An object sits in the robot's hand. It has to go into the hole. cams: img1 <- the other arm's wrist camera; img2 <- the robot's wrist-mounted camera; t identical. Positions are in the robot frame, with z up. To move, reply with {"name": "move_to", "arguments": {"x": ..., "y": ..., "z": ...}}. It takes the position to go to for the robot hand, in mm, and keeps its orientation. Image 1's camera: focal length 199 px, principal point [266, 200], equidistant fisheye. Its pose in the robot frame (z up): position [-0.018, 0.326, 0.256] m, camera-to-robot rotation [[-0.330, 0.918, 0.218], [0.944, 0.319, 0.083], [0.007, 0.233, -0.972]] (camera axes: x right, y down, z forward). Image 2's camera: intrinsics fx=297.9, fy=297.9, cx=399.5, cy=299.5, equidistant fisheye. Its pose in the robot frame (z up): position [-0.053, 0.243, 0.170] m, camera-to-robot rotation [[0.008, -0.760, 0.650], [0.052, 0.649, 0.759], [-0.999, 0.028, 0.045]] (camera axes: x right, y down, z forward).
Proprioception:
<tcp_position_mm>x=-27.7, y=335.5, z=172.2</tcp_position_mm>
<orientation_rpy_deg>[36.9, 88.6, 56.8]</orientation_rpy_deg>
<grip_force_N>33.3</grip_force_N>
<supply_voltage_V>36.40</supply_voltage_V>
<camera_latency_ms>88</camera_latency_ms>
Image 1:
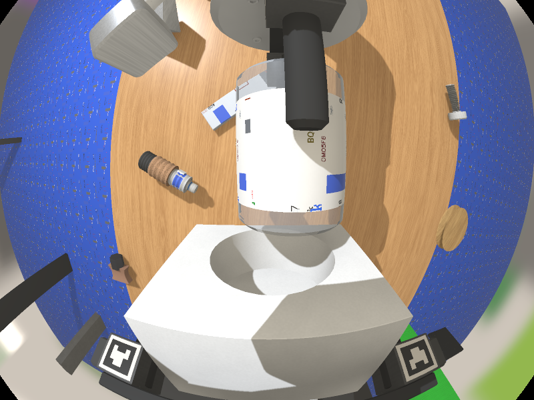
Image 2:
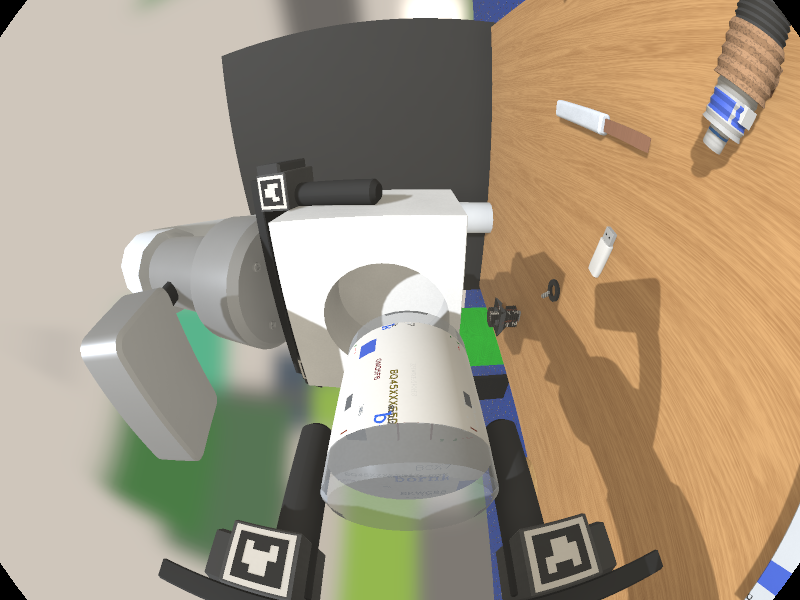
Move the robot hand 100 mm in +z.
{"name": "move_to", "arguments": {"x": -27.7, "y": 335.5, "z": 272.2}}

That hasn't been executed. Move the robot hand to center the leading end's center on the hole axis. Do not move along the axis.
{"name": "move_to", "arguments": {"x": -24.6, "y": 327.8, "z": 181.4}}
